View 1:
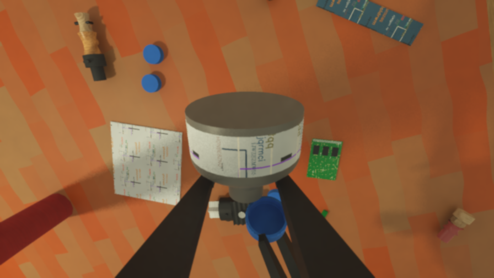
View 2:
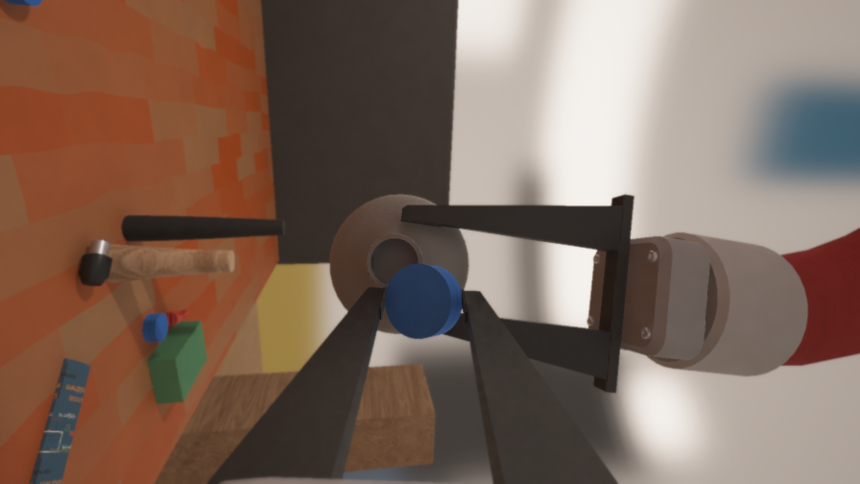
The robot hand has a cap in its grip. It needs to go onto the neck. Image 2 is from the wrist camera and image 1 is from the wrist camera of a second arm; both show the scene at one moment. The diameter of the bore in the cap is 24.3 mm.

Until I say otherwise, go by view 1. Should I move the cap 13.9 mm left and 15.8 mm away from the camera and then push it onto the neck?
Not yet. Tilt the cap's rear end 26° towards the camera, pivoting on its leading end. Then make that move, and slide it straight on.
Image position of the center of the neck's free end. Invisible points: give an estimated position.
[246, 192]
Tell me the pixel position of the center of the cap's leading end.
[266, 215]
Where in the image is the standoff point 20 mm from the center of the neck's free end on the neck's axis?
[246, 214]
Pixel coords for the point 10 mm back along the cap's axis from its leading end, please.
[266, 221]
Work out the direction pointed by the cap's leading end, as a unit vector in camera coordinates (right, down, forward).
[-0.03, -0.61, -0.79]
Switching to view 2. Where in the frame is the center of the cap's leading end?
[430, 300]
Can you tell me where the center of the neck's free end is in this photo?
[394, 262]
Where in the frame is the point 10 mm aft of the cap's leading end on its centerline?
[418, 300]
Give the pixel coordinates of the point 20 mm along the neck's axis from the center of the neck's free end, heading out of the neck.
[390, 260]
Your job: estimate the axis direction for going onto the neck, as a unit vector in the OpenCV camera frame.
[0.00, 0.06, 1.00]
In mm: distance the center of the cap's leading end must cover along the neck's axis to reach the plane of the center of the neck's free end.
6.1 mm
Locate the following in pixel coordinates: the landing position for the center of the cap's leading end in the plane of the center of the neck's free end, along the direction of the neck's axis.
[430, 299]
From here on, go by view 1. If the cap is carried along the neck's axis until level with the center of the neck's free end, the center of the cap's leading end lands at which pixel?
[266, 208]
